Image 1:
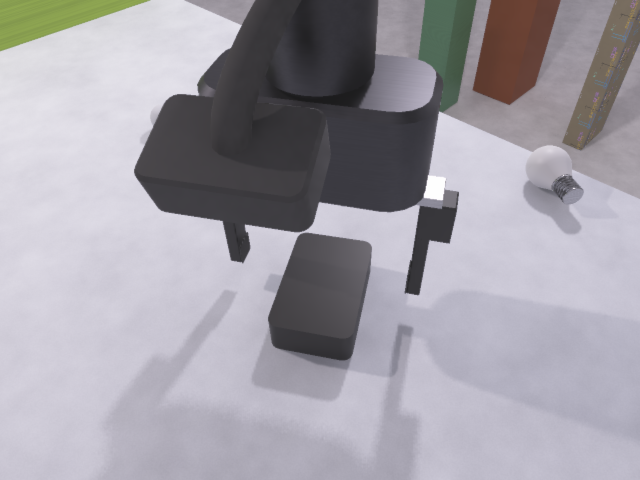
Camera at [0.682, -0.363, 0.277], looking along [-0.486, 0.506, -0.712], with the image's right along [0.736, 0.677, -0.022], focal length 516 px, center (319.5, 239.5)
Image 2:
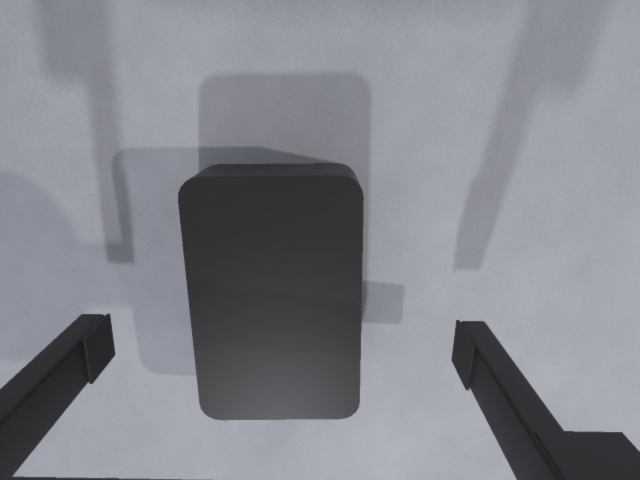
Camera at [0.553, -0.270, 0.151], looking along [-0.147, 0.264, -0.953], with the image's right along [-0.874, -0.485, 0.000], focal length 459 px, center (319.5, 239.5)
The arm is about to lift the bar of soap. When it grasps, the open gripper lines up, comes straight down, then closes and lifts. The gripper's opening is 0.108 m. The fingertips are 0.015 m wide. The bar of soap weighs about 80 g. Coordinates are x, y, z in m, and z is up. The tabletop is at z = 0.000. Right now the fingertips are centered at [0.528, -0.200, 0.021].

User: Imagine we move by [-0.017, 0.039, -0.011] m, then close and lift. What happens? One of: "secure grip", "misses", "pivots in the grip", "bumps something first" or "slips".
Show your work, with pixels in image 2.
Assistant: Open fingertips: [129, 423] and [423, 428]
Their height above the table: 0.010 m
Way in: clear.
Between the pads: nothing. They close 0.006 m to the side of it.
Answer: misses

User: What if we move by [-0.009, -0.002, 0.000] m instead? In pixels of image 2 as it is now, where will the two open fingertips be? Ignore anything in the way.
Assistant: [141, 340] and [480, 346]

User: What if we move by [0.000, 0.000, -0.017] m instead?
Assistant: [134, 309] and [439, 315]
